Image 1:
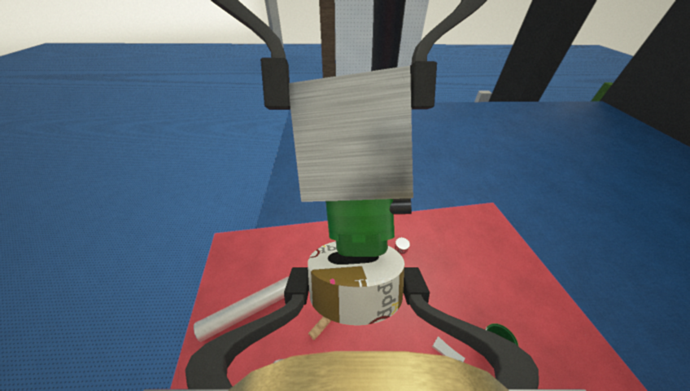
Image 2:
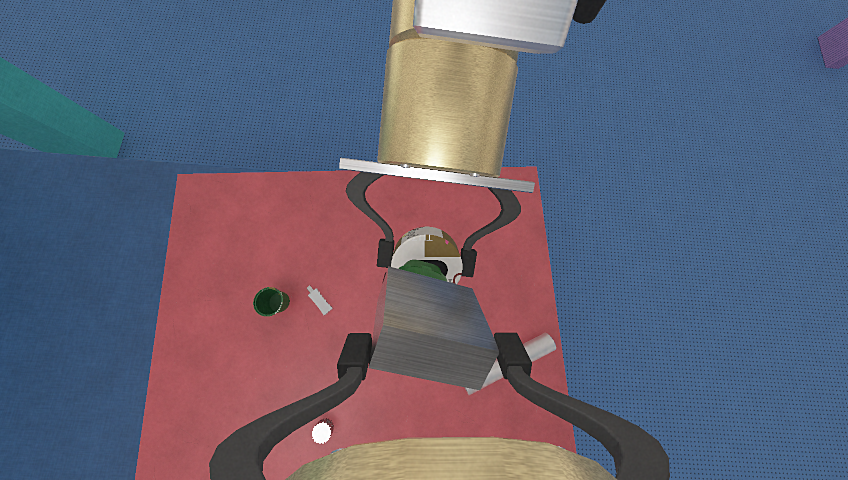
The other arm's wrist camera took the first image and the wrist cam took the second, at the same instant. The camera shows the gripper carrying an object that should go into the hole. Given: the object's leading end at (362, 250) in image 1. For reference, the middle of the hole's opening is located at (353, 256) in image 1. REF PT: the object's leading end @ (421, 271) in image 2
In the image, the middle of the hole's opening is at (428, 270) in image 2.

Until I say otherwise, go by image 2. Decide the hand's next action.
Swing the object's rear end 3° left and 2° to the near side, pivoting on its tip. Twist it 18° counterclockwise, as seen from its rear end. Move the object 3.5 mm right and 1.1 mm to the far side. Then guide it straight in.

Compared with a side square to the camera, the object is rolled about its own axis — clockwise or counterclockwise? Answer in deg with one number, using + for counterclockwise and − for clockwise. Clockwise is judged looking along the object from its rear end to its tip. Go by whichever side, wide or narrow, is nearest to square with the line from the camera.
-26

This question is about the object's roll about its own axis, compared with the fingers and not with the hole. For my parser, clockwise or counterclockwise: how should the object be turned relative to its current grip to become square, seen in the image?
counterclockwise

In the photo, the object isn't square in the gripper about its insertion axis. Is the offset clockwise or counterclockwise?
Clockwise
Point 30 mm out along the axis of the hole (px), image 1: (352, 187)
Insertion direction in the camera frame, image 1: [0.01, 0.98, 0.22]
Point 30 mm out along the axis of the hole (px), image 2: (430, 297)
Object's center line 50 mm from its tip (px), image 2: (430, 329)
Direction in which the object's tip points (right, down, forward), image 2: [-0.07, -0.36, 0.93]
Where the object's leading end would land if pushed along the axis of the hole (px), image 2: (421, 268)
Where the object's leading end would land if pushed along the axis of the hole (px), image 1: (362, 257)
